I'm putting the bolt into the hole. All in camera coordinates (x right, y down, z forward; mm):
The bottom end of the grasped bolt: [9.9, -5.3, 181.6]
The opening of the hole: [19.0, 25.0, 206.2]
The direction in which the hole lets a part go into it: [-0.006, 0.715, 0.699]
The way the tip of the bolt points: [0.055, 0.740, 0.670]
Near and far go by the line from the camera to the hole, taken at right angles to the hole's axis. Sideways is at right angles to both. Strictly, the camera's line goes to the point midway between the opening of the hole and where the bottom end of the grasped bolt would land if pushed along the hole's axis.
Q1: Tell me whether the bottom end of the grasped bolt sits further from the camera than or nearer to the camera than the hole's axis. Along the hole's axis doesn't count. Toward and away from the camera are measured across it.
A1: further
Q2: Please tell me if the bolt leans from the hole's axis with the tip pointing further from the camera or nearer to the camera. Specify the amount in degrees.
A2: nearer, 2°
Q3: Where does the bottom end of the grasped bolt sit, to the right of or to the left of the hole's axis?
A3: left
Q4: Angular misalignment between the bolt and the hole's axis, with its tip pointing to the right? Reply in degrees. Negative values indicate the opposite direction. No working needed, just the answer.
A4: 4
